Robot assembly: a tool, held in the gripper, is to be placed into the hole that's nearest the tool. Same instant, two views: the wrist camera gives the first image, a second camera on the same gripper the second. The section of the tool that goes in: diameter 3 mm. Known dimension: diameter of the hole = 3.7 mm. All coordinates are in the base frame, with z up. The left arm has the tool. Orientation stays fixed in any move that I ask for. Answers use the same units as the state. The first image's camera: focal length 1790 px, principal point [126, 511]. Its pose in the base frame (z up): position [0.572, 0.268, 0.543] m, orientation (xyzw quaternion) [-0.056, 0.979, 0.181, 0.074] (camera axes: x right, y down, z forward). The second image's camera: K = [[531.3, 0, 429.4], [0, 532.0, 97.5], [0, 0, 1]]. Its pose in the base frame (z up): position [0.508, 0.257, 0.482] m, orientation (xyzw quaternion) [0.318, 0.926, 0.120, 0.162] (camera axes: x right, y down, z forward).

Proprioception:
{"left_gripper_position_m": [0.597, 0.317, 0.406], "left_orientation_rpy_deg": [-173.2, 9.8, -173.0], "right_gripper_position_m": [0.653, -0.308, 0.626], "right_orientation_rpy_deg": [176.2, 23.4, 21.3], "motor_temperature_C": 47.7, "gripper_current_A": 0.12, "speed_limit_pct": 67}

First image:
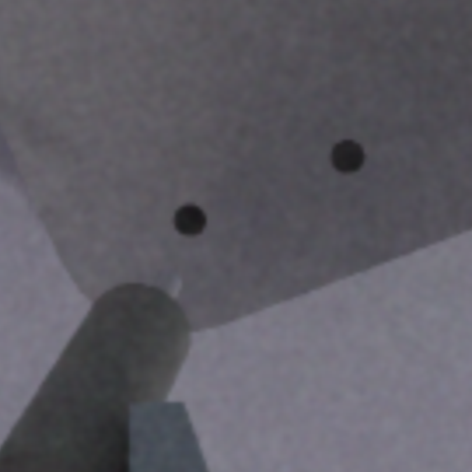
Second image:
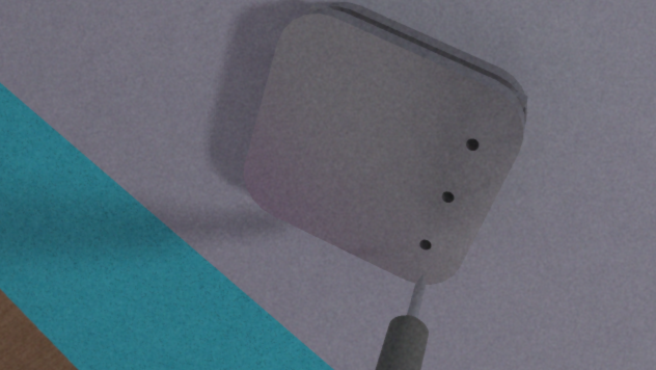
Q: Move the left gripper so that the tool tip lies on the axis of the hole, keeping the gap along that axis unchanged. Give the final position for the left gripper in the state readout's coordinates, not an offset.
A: [0.597, 0.314, 0.406]
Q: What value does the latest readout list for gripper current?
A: 0.12 A
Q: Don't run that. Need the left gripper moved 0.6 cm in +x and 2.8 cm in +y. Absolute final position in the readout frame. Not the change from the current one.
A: [0.603, 0.345, 0.406]
